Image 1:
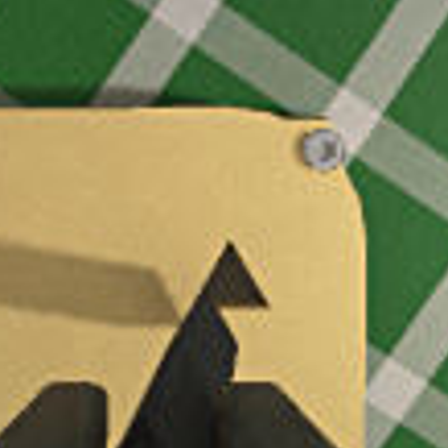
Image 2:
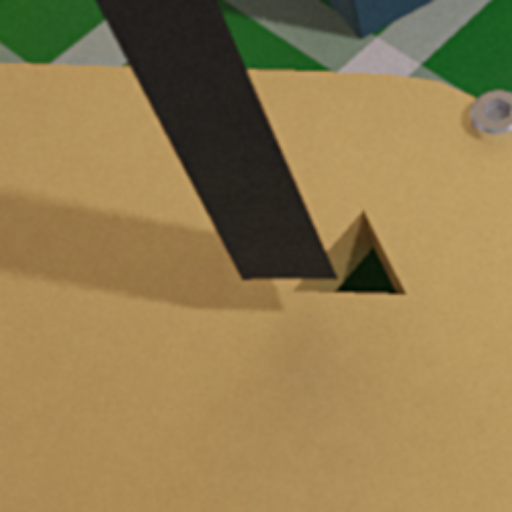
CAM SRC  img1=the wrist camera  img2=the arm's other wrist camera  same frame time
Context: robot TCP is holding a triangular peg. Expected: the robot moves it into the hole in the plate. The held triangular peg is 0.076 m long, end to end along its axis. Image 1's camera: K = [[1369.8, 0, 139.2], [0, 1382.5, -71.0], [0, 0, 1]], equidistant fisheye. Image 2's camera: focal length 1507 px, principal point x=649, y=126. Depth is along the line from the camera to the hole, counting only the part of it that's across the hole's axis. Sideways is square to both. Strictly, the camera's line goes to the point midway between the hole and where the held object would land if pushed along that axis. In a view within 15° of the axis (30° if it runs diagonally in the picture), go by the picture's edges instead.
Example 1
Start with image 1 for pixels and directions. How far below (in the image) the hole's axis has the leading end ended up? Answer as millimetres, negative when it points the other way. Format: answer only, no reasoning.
3.6

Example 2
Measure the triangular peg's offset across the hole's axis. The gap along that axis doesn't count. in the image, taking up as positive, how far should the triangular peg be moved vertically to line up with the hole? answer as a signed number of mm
+3.6 mm

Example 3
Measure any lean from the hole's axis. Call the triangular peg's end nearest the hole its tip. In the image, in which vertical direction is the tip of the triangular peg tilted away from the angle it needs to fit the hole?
Down

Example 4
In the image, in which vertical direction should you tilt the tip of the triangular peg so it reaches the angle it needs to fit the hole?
Up

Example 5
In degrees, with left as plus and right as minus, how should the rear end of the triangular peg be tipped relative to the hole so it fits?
-5°

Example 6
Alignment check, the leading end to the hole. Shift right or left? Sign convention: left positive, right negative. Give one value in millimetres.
-3.5

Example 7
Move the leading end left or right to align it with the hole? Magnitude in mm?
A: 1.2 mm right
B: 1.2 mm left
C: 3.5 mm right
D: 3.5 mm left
C

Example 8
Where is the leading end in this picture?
x=204, y=324

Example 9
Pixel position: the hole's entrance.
x=230, y=286

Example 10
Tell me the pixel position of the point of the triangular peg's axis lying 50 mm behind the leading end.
x=172, y=408

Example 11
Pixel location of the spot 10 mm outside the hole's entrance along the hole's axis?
x=234, y=299

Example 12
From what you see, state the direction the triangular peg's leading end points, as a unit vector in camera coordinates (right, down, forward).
[0.10, 0.14, 0.99]

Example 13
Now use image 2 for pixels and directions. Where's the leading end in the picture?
x=295, y=255

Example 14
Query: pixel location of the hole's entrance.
x=354, y=264

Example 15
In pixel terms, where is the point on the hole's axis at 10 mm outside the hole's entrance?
x=336, y=205

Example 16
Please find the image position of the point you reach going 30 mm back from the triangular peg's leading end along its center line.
x=187, y=23

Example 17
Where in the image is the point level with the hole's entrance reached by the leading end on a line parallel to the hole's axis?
x=309, y=296

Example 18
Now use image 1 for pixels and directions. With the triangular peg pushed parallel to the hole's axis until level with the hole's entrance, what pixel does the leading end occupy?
x=202, y=314
